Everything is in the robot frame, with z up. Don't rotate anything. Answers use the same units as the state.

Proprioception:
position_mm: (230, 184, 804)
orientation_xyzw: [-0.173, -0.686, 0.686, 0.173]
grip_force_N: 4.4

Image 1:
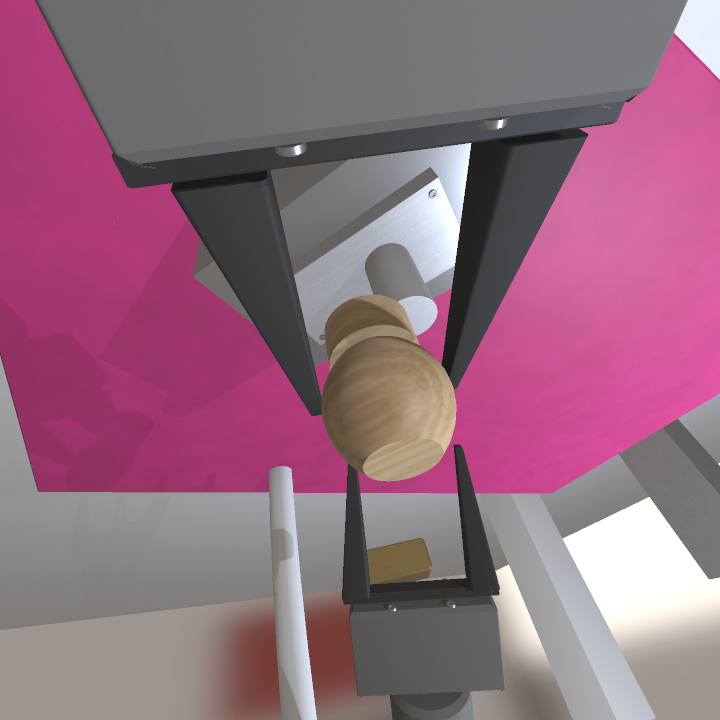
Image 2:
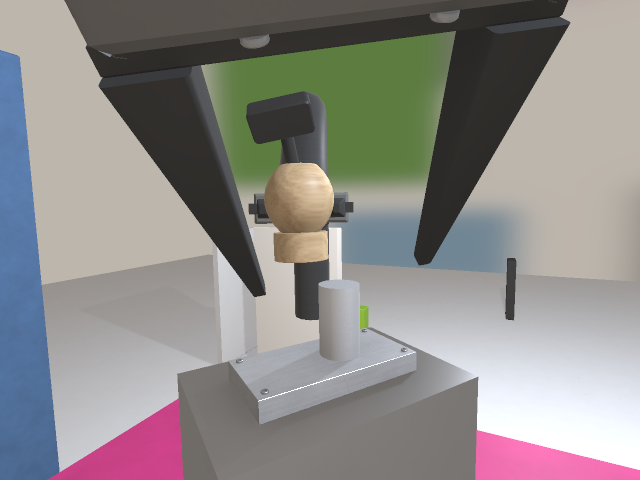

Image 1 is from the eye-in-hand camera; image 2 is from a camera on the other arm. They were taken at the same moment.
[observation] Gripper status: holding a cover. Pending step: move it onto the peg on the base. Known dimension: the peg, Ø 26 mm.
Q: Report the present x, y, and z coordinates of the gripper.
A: (230, 184, 804)
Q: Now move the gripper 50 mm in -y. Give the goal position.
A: (230, 134, 804)
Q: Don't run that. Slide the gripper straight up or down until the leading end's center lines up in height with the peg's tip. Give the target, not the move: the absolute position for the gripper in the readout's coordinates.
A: (230, 184, 790)
